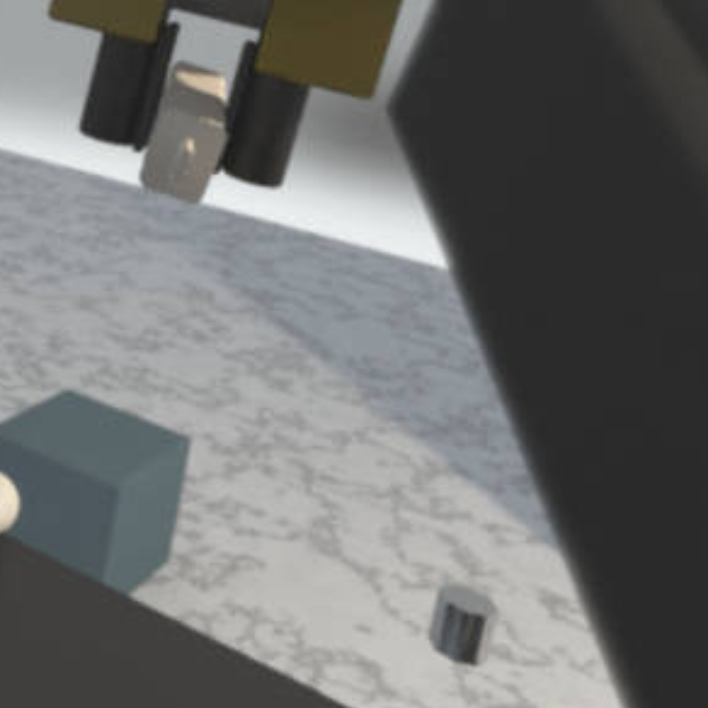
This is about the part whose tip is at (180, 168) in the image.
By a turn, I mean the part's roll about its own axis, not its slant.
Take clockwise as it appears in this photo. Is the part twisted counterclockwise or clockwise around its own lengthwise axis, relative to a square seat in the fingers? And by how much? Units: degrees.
clockwise, 5 degrees
